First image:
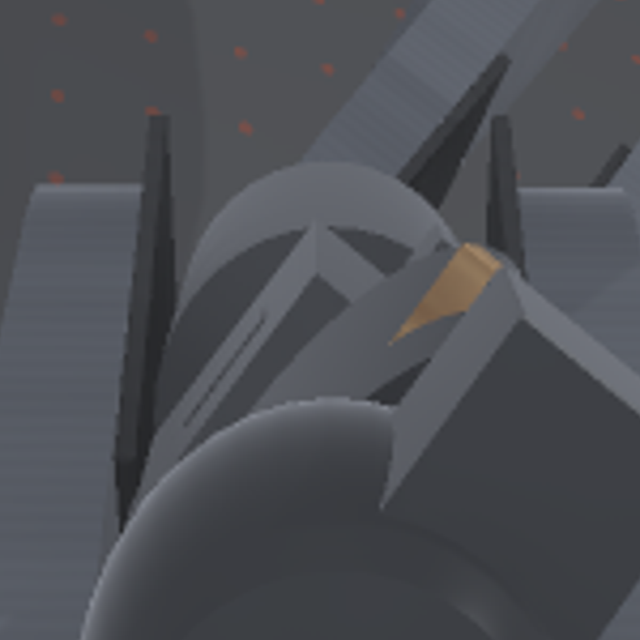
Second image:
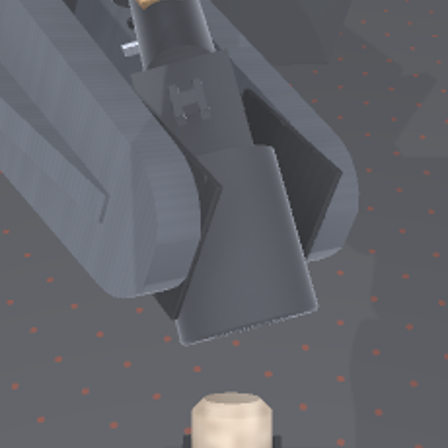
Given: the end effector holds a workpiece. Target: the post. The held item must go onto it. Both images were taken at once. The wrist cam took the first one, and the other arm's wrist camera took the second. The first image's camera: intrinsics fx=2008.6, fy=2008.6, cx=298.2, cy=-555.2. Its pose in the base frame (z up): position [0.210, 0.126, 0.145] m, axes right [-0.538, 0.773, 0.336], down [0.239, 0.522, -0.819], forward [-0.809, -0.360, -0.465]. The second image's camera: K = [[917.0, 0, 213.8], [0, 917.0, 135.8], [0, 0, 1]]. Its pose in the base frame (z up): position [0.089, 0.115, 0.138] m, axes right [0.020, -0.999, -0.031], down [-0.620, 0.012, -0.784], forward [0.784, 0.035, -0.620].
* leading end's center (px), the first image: (328, 313)
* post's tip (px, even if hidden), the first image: (378, 336)
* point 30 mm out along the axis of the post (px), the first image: (295, 299)
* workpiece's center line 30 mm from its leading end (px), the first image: (333, 544)
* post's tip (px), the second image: (231, 398)
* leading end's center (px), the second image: (250, 328)
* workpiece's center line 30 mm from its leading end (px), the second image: (172, 33)
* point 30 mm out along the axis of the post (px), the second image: (231, 76)
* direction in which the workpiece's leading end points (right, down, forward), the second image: [0.25, 0.94, -0.22]
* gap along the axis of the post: 6 mm
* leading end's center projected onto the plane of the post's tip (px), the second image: (250, 397)
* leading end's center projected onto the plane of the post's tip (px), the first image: (343, 320)

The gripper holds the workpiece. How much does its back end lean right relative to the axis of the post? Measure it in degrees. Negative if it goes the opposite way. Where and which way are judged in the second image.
-14.8

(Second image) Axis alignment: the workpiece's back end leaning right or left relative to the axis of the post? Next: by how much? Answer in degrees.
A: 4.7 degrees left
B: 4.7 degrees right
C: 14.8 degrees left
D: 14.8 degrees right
C

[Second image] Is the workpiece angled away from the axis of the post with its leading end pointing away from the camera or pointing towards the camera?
towards

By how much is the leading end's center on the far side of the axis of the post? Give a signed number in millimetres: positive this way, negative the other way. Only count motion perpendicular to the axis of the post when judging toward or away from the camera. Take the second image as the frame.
0

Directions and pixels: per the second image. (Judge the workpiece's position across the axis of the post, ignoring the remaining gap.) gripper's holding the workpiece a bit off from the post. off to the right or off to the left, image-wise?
to the right

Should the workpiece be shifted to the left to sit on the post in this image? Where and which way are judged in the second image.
Yes

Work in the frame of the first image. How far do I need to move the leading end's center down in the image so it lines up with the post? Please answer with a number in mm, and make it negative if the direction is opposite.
1

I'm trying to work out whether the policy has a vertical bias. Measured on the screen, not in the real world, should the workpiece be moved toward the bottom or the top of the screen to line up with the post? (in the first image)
Bottom

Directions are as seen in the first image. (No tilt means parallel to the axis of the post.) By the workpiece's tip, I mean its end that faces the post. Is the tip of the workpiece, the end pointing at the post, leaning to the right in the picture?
No

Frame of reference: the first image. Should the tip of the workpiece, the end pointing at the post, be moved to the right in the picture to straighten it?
Yes
